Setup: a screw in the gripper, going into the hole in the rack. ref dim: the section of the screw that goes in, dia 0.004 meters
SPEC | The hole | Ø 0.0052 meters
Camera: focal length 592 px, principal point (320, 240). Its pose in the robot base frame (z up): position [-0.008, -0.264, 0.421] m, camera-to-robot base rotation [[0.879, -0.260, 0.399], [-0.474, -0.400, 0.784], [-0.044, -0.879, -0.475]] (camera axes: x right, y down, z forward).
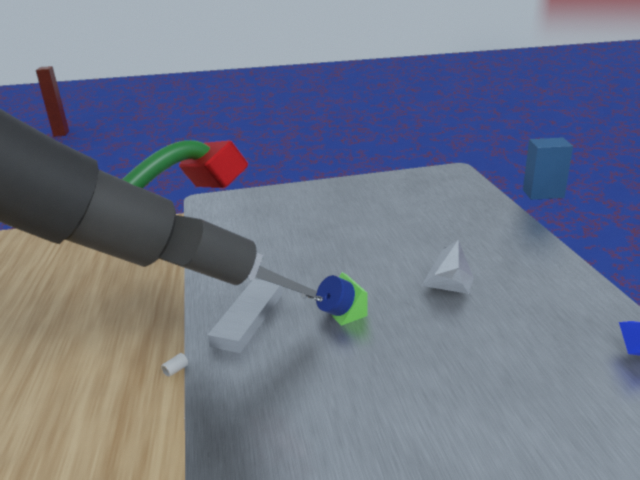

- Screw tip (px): (321, 299)
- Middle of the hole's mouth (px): (327, 296)
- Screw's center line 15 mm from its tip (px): (308, 295)
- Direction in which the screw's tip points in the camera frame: [0.74, 0.27, 0.61]
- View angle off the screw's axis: 50.4°
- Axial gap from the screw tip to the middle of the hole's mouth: 3.0 mm
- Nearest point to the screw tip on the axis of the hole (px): (325, 295)
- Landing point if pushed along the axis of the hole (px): (323, 300)
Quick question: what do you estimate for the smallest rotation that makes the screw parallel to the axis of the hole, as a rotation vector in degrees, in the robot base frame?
[-1, 4, -1]
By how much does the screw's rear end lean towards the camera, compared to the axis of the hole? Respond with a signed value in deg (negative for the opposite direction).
0.0
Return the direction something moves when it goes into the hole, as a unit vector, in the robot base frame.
[0.79, 0.00, -0.62]
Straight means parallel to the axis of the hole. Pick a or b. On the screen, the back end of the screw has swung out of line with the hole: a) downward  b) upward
a
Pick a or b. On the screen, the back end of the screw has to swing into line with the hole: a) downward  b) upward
b
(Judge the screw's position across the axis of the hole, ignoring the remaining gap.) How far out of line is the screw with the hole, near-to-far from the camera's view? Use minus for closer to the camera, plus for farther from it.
+3.3 mm
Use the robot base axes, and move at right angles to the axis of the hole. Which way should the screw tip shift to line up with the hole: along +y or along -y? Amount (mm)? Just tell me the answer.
-y, 2.1 mm
